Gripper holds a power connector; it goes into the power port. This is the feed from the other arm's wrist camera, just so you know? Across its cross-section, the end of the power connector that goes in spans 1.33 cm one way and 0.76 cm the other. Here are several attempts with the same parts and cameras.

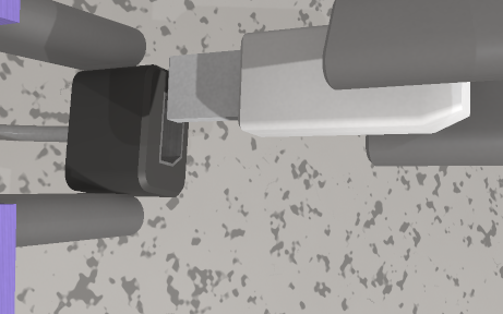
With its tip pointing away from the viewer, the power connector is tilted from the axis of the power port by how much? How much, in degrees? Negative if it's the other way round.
-2

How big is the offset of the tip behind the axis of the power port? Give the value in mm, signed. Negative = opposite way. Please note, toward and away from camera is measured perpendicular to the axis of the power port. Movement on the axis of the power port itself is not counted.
1.3

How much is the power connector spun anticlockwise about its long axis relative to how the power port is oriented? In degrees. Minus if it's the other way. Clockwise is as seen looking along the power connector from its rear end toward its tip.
2

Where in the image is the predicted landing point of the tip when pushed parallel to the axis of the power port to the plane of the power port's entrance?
(173, 91)

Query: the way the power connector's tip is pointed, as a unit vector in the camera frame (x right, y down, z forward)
[-0.84, 0.01, 0.55]

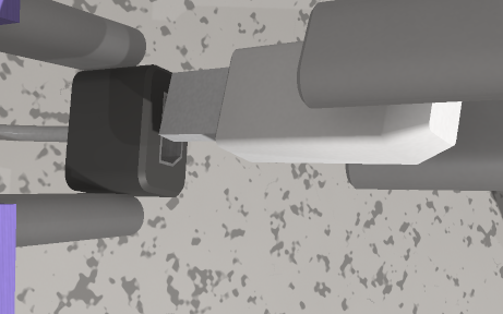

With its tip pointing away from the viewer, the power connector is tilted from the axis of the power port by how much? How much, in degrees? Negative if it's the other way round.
13

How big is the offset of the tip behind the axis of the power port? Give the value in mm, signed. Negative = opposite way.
-2.9

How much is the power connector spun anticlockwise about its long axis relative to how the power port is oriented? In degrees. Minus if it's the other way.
-8

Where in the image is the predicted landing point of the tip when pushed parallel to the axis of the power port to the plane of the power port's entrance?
(164, 110)

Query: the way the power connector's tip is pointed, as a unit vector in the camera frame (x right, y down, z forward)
[-0.66, -0.01, 0.75]

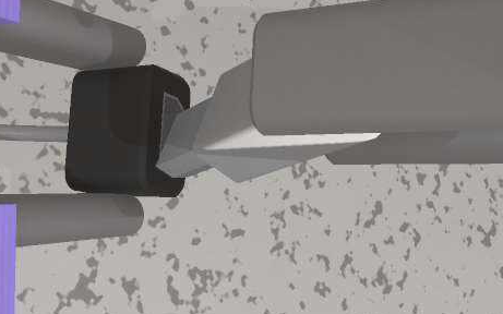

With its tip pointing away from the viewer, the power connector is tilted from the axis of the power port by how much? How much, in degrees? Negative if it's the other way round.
24

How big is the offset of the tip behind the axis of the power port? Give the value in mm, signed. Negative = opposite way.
-0.9

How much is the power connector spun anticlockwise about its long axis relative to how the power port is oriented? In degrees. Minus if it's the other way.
-27

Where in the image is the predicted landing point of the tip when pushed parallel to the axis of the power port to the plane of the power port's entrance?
(170, 149)

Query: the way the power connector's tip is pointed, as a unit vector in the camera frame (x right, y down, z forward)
[-0.48, 0.24, 0.85]

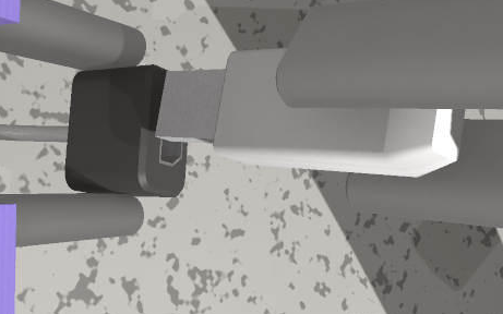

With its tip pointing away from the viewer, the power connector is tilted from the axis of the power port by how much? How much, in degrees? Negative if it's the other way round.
13

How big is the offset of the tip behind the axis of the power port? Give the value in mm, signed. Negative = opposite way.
-6.2

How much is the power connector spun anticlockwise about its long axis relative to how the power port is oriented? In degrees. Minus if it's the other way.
-3

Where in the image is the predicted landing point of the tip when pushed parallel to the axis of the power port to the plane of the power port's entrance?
(156, 109)

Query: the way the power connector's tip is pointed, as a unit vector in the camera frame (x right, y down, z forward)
[-0.67, -0.05, 0.74]

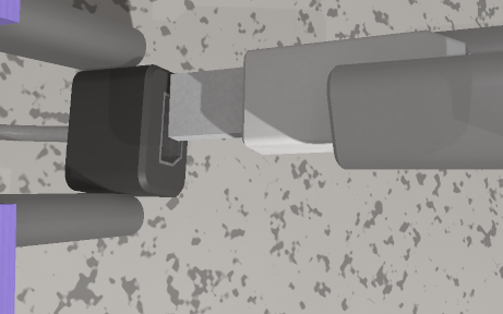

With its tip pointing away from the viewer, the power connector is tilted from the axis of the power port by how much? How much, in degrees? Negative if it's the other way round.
-5

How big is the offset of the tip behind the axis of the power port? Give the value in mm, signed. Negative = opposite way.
0.9

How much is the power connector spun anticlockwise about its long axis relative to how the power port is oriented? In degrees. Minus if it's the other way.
-1

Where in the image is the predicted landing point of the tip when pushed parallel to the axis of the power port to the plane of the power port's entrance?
(173, 109)

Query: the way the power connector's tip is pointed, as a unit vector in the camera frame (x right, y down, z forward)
[-0.86, 0.04, 0.51]

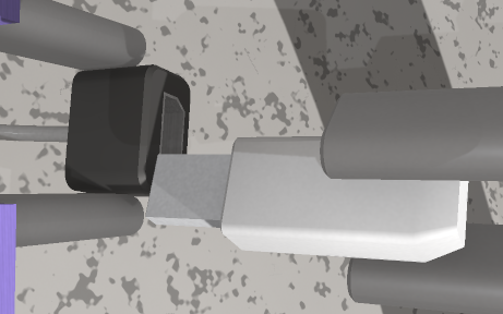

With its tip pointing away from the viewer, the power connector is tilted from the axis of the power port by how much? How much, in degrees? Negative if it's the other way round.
-3

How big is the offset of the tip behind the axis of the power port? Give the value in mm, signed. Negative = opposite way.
-7.7

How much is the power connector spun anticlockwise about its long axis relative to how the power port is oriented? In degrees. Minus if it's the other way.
-15

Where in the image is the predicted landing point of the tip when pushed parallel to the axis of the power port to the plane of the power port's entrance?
(153, 191)

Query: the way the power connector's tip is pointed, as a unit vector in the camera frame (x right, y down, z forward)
[-0.84, 0.00, 0.54]

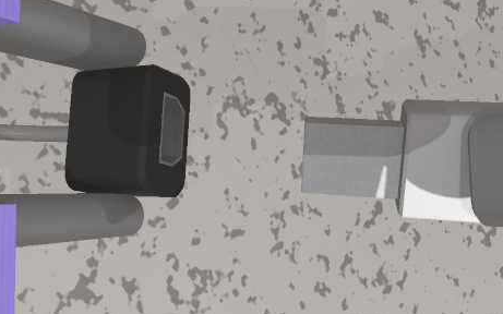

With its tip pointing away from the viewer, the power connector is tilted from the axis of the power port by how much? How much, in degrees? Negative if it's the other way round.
-20

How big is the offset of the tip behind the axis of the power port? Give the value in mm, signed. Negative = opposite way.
-3.3

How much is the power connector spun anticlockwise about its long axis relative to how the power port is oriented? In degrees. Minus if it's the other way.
26

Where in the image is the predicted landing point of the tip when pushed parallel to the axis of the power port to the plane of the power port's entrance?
(165, 154)

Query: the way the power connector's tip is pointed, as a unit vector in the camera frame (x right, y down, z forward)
[-0.96, -0.06, 0.26]
